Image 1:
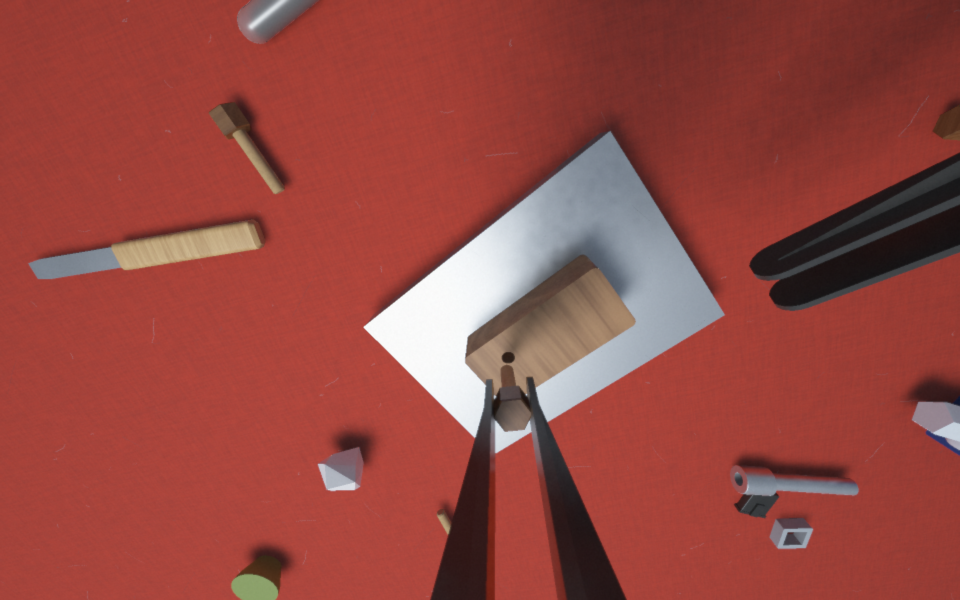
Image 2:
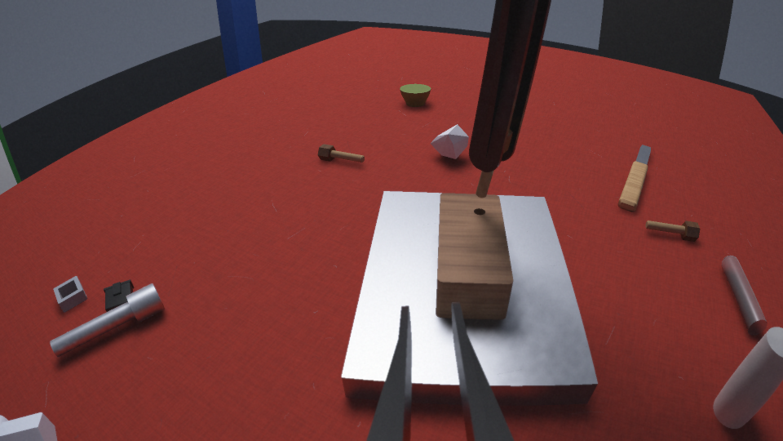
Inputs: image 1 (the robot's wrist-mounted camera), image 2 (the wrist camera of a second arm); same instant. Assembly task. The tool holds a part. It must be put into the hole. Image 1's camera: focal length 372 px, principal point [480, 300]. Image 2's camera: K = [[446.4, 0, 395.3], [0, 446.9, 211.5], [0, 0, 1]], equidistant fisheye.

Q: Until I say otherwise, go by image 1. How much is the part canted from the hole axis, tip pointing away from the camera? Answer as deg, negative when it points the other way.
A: 10

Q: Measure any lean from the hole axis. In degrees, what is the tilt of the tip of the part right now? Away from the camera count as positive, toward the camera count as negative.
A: +10°

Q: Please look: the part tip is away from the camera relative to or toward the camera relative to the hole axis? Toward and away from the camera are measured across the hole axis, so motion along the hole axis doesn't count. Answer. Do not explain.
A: Away

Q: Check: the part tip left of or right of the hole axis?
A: Left

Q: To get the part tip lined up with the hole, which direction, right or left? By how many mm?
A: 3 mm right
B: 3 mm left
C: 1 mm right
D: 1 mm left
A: C
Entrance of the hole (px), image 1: [508, 357]
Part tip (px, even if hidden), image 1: [506, 370]
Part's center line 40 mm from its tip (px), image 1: [512, 414]
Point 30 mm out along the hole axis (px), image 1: [511, 396]
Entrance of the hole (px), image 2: [479, 211]
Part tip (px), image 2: [480, 195]
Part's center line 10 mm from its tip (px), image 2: [485, 180]
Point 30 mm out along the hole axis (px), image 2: [484, 162]
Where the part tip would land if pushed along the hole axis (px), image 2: [479, 210]
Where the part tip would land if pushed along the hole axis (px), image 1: [505, 359]

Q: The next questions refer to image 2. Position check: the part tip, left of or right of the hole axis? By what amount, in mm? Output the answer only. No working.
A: 0 mm
